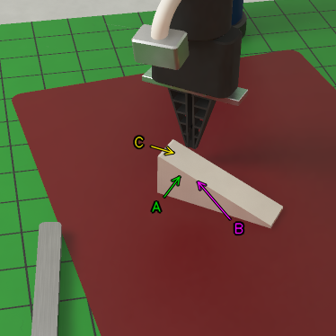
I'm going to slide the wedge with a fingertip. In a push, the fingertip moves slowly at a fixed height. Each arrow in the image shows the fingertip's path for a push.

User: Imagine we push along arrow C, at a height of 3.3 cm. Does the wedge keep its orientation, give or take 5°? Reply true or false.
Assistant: true
